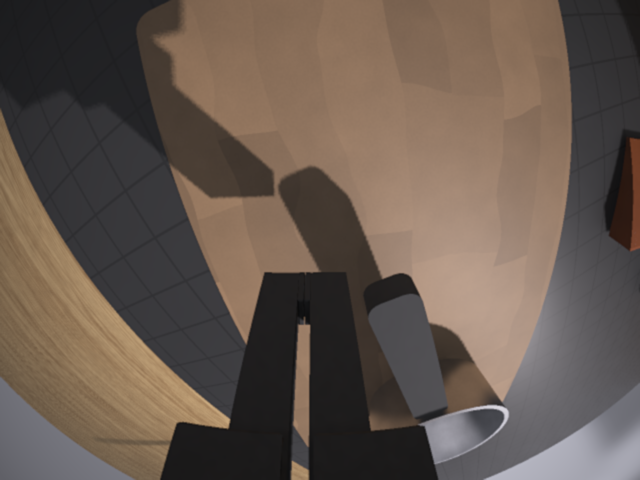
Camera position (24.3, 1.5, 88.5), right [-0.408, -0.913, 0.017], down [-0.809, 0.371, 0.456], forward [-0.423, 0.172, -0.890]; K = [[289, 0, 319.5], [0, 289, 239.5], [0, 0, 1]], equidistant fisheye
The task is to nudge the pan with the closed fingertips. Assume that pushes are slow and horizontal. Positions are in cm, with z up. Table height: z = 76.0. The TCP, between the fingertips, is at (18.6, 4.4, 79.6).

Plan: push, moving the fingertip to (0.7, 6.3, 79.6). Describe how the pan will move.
It slides, and turns counterclockwise by about 40° (seen from above).

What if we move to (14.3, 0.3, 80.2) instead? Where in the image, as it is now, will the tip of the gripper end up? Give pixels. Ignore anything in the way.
(436, 329)

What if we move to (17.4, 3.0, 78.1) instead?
(347, 273)

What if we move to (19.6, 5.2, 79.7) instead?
(276, 274)

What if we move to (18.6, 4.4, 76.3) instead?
(307, 243)

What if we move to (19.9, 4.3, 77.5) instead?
(297, 230)

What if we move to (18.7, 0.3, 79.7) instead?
(410, 244)

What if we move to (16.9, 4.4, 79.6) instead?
(323, 313)
